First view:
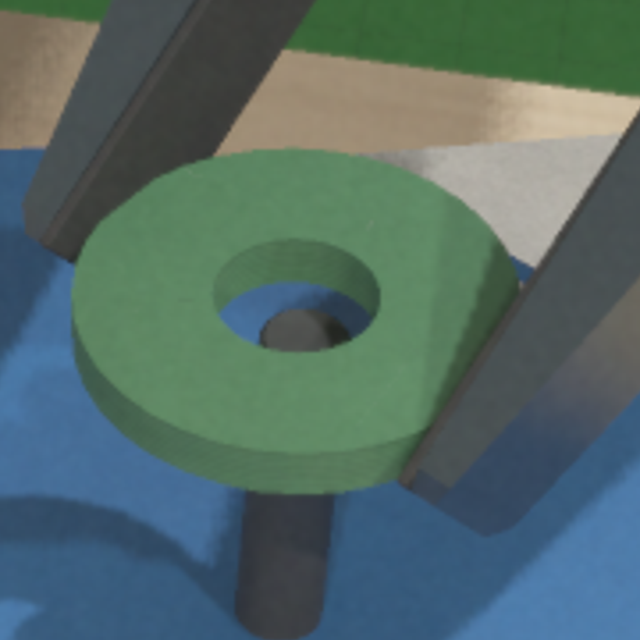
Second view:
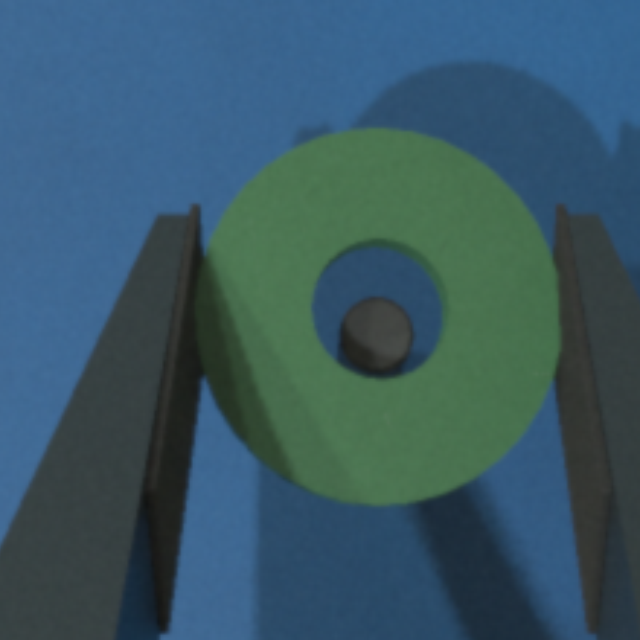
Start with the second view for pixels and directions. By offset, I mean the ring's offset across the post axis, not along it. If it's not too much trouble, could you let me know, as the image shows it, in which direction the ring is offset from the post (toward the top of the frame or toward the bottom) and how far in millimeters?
Toward the top of the frame, 2 mm
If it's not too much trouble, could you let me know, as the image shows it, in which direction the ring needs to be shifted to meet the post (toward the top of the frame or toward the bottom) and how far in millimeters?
Toward the bottom of the frame, 2 mm
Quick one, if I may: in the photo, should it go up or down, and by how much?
Down, 2 mm
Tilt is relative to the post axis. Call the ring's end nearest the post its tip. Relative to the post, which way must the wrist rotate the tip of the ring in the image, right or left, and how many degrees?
Right, 3 degrees
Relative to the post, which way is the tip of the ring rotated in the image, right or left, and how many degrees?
Left, 3 degrees
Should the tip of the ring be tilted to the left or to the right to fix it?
The tip should be tilted to the right.
